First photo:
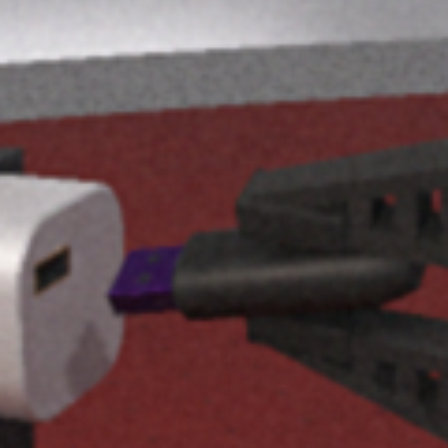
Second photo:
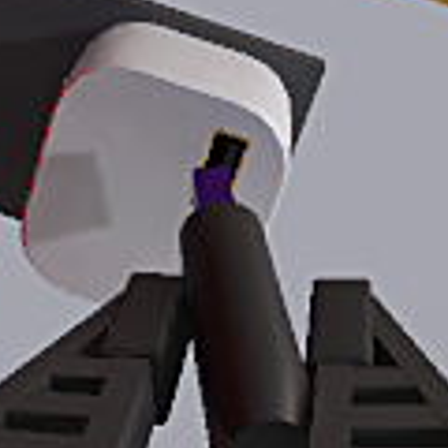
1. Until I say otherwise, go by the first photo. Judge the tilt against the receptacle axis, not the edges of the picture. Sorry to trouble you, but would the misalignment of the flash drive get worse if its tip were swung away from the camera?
Yes

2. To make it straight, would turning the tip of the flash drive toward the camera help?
Yes

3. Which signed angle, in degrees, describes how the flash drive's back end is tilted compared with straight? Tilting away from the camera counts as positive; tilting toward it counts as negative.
-3°

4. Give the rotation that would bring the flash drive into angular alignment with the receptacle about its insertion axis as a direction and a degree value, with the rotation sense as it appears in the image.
clockwise 21 deg

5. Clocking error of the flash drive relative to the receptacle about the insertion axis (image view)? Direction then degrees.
CCW 21 deg

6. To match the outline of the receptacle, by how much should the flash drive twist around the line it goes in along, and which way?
Clockwise, 21°.

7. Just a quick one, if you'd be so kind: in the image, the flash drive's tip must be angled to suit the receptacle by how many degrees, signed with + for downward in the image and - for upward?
-11°

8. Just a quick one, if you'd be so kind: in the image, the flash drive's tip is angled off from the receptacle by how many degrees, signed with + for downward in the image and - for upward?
+11°
